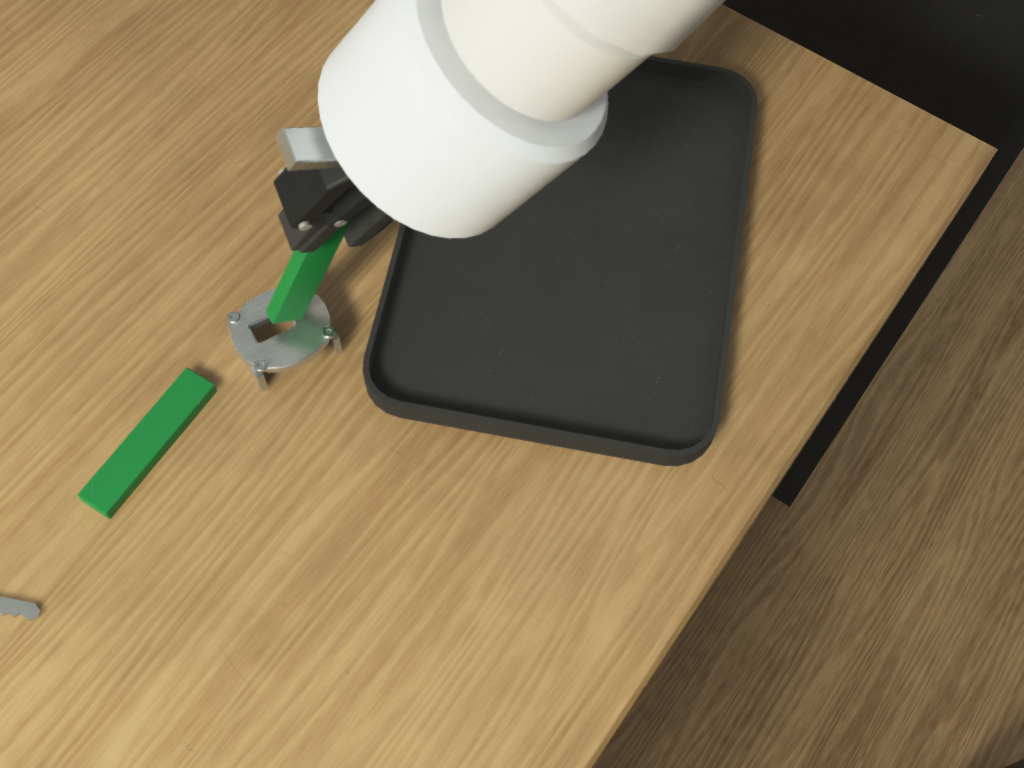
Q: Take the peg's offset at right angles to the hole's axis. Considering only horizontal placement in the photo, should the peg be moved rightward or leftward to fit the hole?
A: It should be moved leftward.
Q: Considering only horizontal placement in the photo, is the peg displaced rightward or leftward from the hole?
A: It's displaced rightward.
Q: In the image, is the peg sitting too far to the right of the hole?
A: Yes
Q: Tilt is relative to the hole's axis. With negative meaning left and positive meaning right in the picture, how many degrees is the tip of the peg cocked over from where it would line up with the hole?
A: -29°
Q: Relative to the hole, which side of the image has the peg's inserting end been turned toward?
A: Left
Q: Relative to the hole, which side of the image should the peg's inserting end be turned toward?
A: Right
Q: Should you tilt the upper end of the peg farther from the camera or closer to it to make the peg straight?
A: closer
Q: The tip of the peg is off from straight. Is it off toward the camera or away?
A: toward
